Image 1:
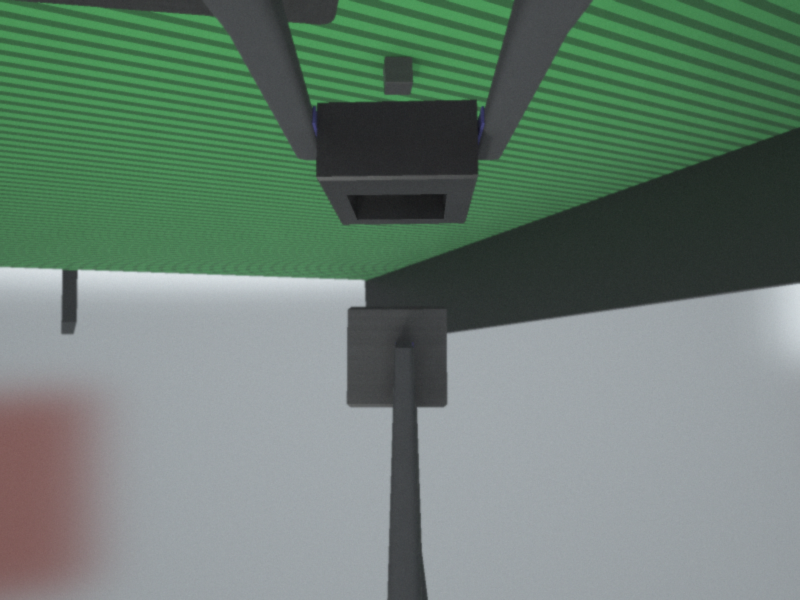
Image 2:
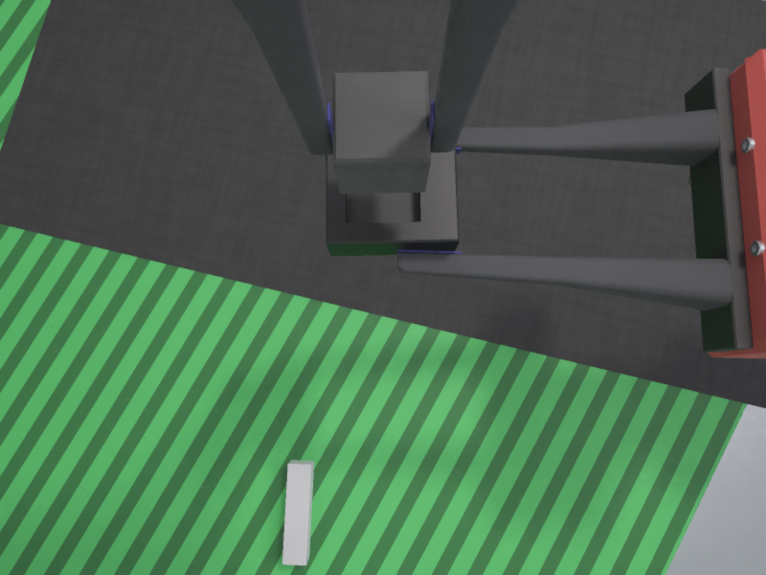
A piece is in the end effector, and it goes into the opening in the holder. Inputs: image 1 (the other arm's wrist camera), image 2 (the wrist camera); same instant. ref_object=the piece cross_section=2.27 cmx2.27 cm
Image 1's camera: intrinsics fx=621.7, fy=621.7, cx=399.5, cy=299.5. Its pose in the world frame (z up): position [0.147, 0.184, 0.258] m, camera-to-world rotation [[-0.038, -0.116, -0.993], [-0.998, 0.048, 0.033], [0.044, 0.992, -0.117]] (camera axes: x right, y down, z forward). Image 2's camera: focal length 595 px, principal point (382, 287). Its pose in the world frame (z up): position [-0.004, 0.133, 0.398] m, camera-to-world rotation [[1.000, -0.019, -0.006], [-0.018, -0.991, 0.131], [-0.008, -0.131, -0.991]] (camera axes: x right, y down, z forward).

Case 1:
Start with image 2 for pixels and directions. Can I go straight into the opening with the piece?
Yes. It's lined up and straight, so slide it straight in.
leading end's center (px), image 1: (398, 310)
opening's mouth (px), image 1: (398, 207)
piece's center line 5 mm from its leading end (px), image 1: (398, 331)
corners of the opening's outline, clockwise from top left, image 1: (346, 195), (446, 193), (443, 218), (357, 219)
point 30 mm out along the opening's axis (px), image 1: (398, 326)
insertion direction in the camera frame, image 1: [0.00, -0.99, 0.12]
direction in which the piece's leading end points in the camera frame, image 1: [0.00, -0.99, 0.12]
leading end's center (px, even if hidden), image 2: (381, 154)
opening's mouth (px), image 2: (382, 186)
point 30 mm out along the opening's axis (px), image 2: (381, 148)
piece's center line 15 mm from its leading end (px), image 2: (381, 129)
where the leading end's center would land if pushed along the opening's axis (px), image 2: (382, 186)
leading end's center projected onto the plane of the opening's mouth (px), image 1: (398, 207)
